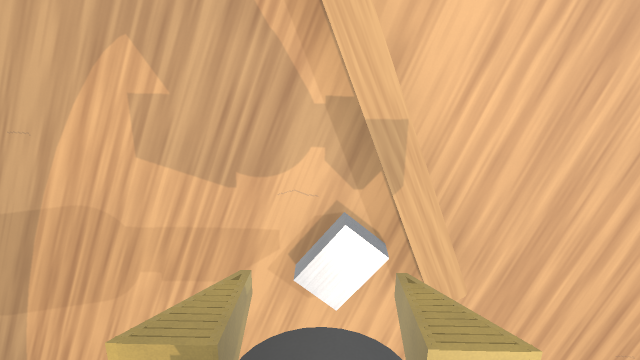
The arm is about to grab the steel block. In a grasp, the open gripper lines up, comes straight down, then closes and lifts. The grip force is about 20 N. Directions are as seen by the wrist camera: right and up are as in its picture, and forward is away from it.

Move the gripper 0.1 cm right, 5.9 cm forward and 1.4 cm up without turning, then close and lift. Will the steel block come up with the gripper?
No

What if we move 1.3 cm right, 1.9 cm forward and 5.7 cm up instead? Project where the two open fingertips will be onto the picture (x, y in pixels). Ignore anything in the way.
(286, 150) and (416, 152)

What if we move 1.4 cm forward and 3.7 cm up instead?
(256, 194) and (390, 196)
